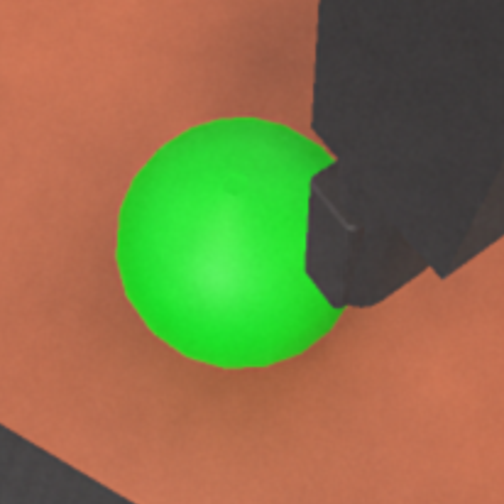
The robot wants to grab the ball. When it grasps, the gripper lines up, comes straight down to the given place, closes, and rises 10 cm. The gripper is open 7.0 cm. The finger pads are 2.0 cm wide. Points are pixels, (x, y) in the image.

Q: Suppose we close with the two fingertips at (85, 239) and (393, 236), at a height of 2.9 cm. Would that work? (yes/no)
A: yes
